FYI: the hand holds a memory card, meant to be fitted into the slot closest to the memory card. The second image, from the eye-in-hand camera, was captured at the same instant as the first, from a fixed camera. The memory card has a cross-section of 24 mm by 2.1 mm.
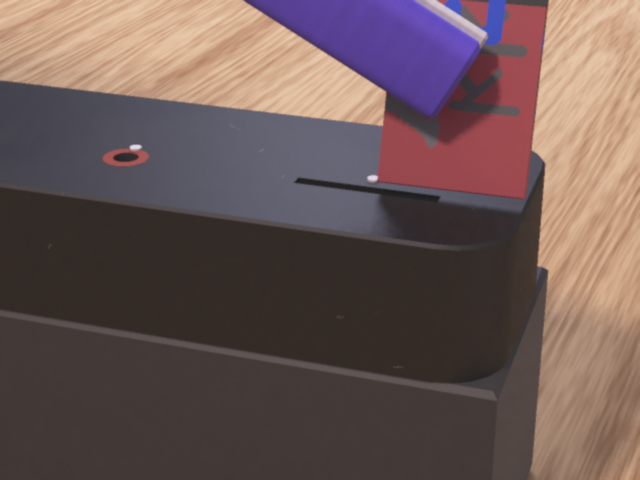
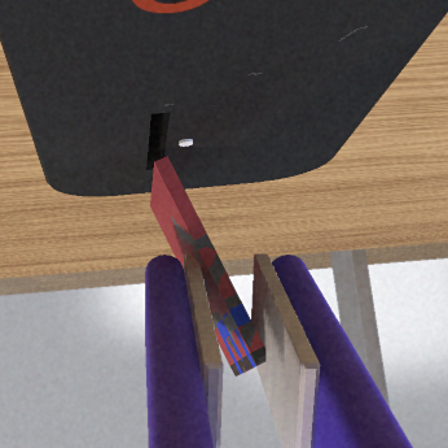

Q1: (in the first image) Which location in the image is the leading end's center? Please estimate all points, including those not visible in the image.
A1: [450, 190]
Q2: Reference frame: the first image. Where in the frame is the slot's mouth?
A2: [366, 189]
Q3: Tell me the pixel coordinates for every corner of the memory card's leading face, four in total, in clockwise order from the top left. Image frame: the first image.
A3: [376, 182], [380, 181], [525, 199], [523, 199]
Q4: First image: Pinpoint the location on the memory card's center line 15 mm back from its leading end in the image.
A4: [460, 96]
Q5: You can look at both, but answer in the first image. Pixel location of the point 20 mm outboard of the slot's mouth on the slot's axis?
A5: [368, 72]
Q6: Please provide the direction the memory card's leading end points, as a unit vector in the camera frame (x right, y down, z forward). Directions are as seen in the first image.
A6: [-0.10, 0.99, 0.11]
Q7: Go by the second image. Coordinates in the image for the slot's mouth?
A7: [157, 144]
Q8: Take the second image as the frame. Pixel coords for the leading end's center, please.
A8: [157, 182]
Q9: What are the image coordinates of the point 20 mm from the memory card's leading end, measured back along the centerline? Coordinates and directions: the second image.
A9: [215, 296]
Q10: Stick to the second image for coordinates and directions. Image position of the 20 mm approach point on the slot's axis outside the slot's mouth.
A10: [172, 284]
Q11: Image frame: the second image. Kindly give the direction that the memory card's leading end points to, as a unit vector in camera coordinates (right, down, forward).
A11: [-0.43, -0.88, 0.18]
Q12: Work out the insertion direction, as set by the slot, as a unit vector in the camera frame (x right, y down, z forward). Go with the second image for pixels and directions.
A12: [-0.10, -0.98, 0.19]
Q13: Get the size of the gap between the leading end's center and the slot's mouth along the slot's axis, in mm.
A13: 1.6
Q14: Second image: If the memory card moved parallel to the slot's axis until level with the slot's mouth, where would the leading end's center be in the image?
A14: [156, 172]
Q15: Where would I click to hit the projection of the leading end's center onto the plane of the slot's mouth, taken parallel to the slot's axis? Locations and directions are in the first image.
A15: [450, 199]
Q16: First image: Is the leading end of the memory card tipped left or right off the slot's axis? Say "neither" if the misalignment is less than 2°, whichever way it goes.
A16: Left
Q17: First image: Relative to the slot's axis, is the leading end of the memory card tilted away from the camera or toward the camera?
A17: Toward
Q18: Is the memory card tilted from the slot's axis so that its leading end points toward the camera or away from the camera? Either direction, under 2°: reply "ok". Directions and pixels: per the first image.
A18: Toward
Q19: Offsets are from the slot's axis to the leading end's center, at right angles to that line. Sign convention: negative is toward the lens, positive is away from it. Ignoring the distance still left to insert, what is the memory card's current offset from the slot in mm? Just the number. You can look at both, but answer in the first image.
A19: -3.0
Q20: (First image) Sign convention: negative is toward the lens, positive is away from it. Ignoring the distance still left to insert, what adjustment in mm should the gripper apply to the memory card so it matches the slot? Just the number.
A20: 3.0
